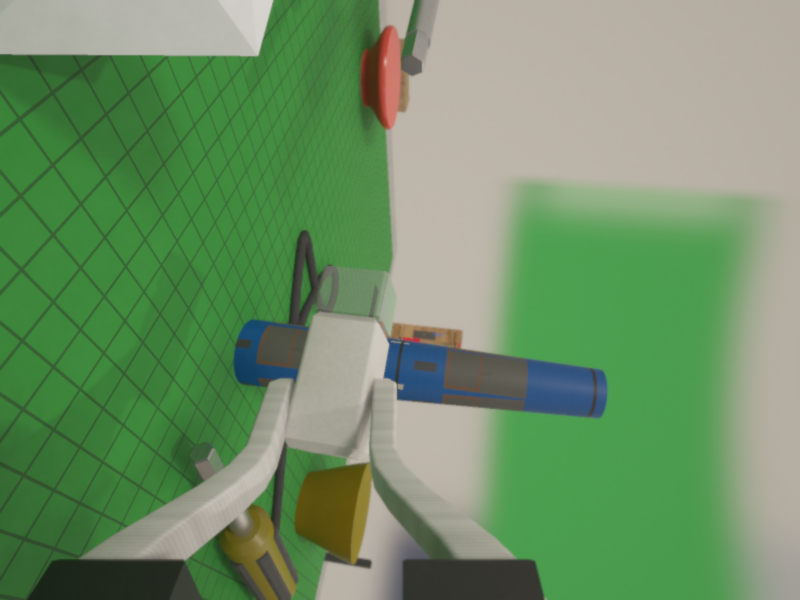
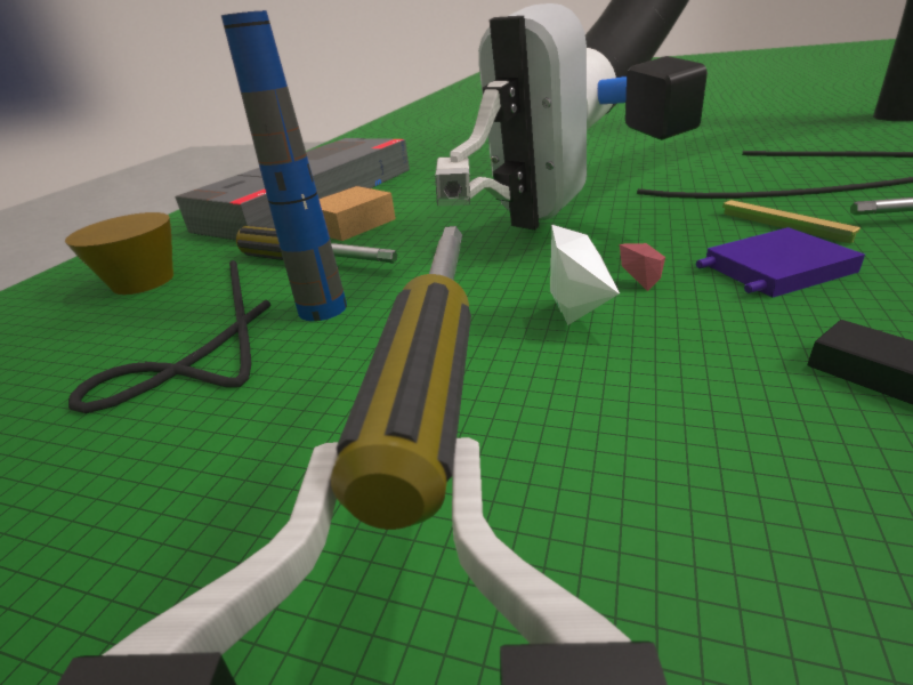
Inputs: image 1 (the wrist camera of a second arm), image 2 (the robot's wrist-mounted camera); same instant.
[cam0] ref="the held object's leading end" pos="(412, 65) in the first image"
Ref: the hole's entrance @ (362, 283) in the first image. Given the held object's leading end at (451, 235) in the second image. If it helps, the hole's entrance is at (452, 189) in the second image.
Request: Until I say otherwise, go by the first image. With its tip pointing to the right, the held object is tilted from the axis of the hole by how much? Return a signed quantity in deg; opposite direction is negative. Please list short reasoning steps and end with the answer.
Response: Tip at (412, 65)
20 mm back along its center line: (422, 20)
If it were straight, that would be at (422, 15)
The difference has a component of 1.2 px to the right
At about 3.4 px/mm, that's 1.2 / 3.4 = 0.4 mm
Its rear end leans asin(0.4 / 20) = 1° that way, so its tip points to the left
Answer: -1
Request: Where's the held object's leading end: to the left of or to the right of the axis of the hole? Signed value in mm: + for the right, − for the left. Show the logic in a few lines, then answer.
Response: Tip at (412, 65), hole at (362, 283)
Gap along the axis ≈ 67.0 mm
Pushed straight in, it lands at (368, 283)
Its miss has a component of 6.1 px to the right
Scale that way ≈ 4.39 px/mm
Offset = 6.1 / 4.39 = 1.4 mm
Answer: 1.4
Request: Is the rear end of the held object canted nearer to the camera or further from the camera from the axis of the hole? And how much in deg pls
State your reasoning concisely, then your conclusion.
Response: Tip at (412, 65)
20 mm back along its center line: (422, 20)
If it were straight, that would be at (422, 15)
The difference has a component of 4.8 px further from the camera
At about 3.16 px/mm, that's 4.8 / 3.16 = 1.5 mm
Its rear end leans asin(1.5 / 20) = 4° that way, so its tip points nearer to the camera
Answer: further, 4 degrees
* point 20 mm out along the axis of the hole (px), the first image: (377, 209)
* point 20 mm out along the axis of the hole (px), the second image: (452, 202)
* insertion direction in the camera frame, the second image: [0.00, -0.52, 0.85]
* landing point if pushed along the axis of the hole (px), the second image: (453, 186)
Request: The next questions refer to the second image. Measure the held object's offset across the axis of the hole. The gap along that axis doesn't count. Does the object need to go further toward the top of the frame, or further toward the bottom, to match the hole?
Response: Further toward the bottom
